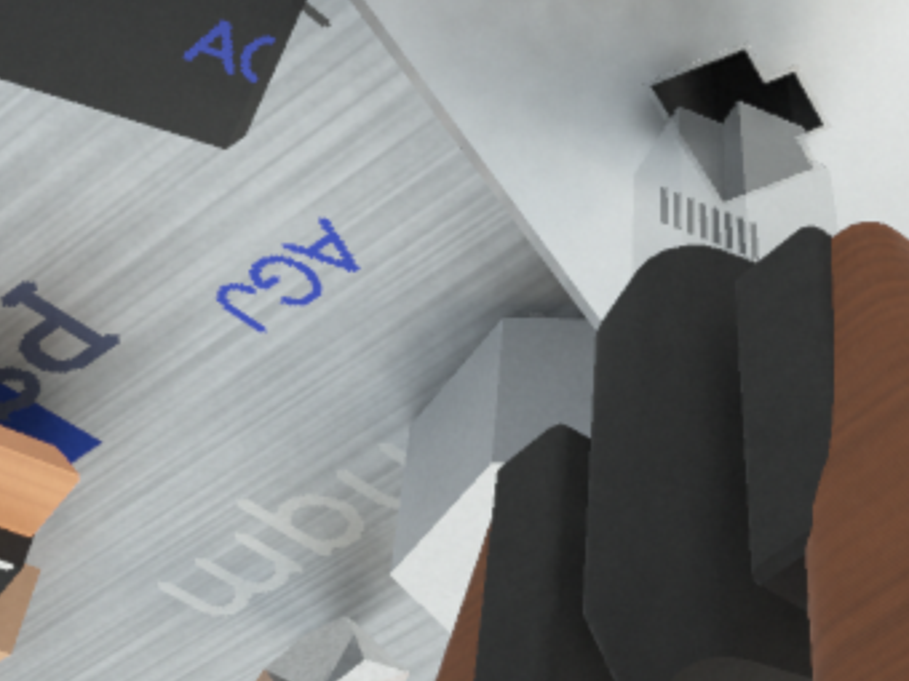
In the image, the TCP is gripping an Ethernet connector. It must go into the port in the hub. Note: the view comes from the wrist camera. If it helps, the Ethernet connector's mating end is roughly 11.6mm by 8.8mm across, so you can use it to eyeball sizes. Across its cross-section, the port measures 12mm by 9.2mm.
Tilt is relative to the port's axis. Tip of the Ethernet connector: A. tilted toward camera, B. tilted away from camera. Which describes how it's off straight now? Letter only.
B
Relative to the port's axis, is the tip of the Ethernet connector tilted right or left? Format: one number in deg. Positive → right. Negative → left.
1
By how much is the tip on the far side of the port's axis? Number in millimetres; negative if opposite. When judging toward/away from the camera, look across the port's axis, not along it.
1.7
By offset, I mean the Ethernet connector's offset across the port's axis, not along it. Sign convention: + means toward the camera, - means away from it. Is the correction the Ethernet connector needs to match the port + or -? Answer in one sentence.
The correction is +.
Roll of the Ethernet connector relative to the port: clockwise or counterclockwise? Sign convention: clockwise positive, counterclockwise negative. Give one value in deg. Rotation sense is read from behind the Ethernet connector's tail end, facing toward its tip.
-37
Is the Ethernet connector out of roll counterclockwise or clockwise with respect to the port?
counterclockwise
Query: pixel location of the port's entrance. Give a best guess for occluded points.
[733, 127]
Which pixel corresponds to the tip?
[731, 168]
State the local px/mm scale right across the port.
14.5
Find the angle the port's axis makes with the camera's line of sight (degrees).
41
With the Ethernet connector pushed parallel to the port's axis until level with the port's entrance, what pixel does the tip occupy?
[729, 146]
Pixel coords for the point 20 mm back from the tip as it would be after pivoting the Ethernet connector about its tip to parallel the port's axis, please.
[754, 405]
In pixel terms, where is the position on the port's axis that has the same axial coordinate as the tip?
[735, 149]
